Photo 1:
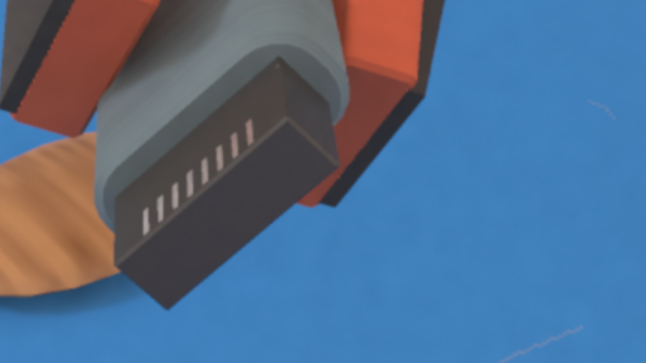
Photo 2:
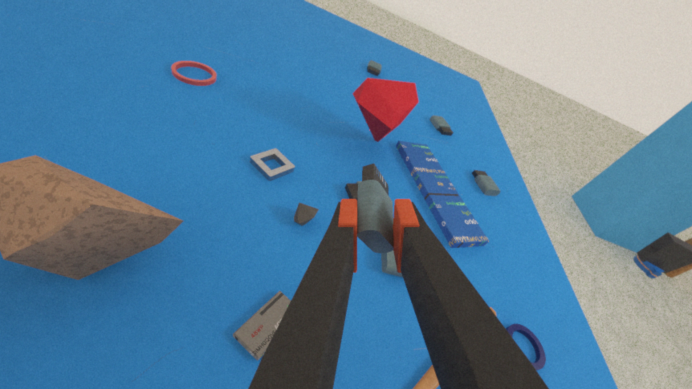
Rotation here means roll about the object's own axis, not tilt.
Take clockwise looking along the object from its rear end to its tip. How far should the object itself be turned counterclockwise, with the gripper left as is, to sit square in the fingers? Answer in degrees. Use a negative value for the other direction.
-25.9
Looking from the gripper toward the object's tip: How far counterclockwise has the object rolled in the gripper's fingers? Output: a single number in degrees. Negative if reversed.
25.9
